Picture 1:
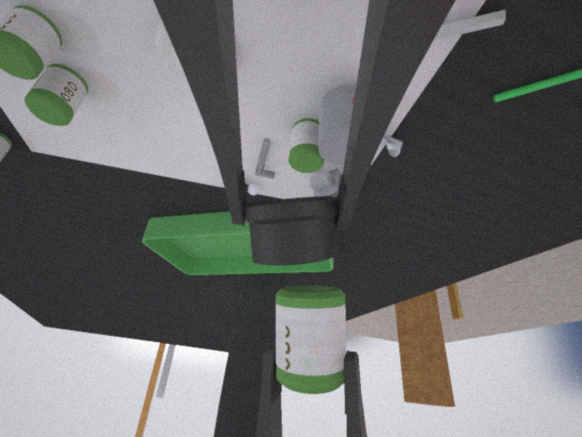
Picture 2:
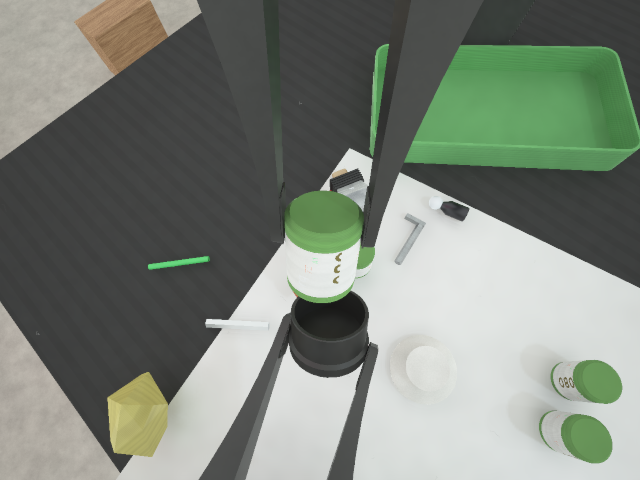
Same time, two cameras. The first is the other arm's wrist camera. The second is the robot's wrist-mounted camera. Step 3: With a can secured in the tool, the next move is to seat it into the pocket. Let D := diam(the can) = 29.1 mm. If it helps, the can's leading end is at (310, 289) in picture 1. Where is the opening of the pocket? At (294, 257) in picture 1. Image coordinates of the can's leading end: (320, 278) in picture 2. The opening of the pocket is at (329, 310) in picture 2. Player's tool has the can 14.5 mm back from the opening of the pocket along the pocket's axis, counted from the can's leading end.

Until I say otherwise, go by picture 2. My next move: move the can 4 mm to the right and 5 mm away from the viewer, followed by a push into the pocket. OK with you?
No. That move goes the wrong way. Tilt the can's back end 9° away from the viewer, pivoting on its leading end. Move the can 4 mm to the right and 5 mm toward the viewer. Then slide it straight in.
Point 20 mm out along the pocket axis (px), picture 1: (298, 304)
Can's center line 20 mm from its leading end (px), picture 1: (310, 337)
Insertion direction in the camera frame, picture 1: [-0.08, -1.00, -0.05]
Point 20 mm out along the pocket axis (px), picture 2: (330, 276)
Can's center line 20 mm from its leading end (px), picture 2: (322, 245)
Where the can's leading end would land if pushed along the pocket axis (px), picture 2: (320, 303)
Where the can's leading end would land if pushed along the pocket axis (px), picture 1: (307, 255)
